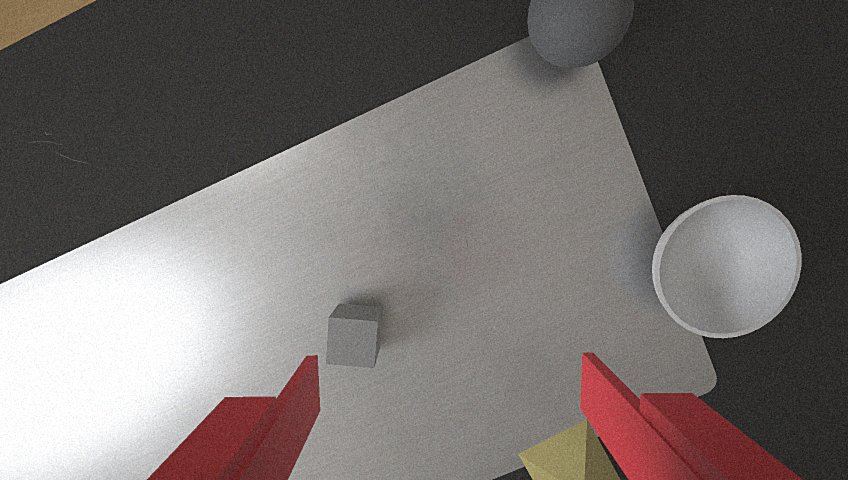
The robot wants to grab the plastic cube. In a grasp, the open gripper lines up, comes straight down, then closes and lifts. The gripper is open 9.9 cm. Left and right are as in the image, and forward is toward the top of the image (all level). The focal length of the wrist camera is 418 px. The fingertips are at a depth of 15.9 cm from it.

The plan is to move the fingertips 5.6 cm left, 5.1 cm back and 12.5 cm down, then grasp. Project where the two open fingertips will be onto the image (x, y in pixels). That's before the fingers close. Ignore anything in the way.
(287, 367) and (430, 365)

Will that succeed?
No.

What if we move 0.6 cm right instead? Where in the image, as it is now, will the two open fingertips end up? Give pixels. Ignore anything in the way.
(334, 381) and (595, 379)

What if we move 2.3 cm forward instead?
(317, 323) and (583, 320)

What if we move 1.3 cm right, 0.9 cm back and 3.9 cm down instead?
(368, 361) and (576, 359)

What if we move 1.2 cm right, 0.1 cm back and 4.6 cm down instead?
(368, 340) and (571, 338)
